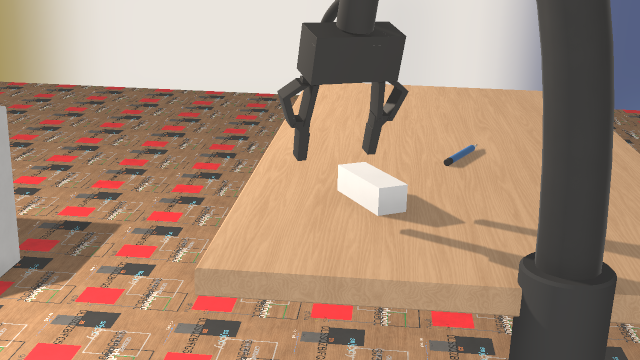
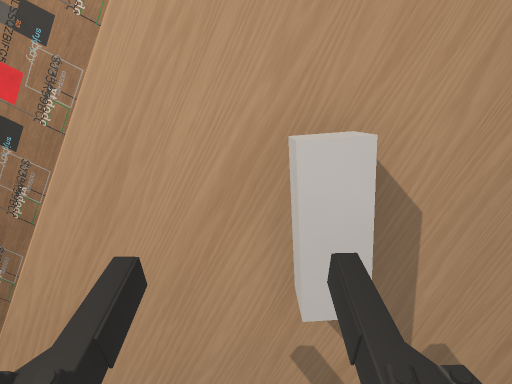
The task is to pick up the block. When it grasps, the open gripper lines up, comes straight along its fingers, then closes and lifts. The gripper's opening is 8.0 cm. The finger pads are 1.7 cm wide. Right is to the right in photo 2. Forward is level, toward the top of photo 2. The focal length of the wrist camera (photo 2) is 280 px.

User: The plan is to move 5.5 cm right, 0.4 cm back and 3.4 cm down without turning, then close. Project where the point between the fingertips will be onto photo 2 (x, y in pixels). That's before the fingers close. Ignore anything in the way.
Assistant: (339, 242)

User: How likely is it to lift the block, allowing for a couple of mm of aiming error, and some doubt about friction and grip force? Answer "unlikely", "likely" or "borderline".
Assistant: likely

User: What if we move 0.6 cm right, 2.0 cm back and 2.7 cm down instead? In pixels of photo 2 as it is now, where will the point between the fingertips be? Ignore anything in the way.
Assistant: (250, 276)

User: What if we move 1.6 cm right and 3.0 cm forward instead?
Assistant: (275, 202)

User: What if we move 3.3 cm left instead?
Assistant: (159, 270)

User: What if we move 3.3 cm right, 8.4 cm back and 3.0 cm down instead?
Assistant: (296, 366)

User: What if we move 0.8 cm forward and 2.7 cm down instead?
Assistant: (239, 228)
